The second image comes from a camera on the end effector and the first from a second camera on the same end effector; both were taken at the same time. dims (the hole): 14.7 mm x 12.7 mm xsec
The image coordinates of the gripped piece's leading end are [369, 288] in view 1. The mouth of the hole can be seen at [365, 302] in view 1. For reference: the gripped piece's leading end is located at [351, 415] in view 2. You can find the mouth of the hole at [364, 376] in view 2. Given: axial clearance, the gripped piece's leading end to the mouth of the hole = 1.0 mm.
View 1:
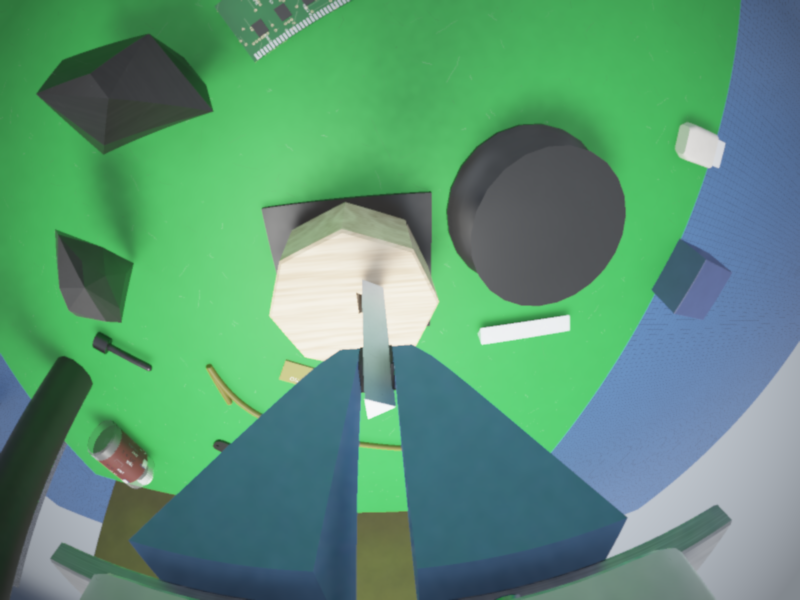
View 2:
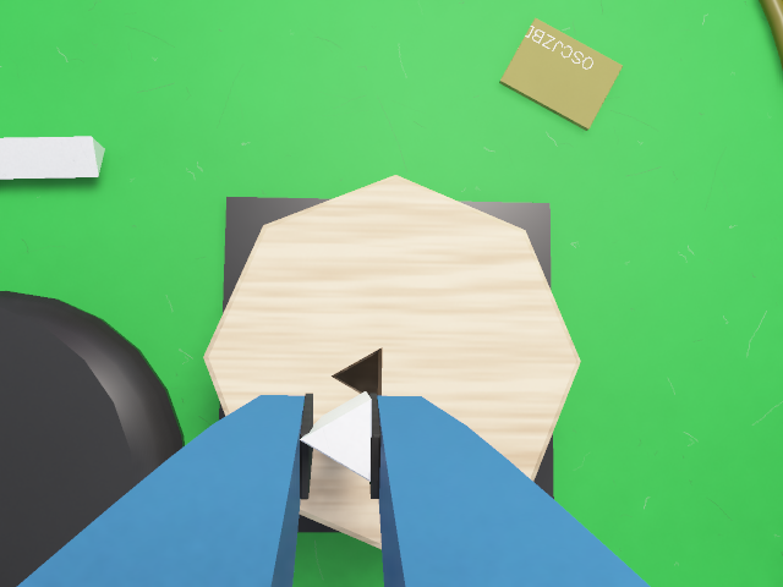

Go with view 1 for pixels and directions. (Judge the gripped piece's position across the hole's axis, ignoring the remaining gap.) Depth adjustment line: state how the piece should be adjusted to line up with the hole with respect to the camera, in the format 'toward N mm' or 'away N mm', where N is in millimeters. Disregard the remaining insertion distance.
away 10 mm
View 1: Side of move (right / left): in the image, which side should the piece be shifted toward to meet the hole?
Left
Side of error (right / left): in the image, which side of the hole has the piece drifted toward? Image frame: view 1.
Right
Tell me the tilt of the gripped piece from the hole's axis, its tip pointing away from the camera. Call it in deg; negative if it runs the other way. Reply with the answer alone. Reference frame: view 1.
0
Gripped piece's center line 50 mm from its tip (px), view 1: [373, 357]
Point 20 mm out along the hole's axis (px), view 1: [365, 327]
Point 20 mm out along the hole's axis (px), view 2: [365, 376]
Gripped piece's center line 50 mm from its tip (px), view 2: [349, 429]
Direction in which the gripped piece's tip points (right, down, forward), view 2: [-0.04, 0.11, 0.99]
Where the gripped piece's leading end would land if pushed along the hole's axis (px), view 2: [351, 415]
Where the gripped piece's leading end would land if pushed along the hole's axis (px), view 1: [369, 287]
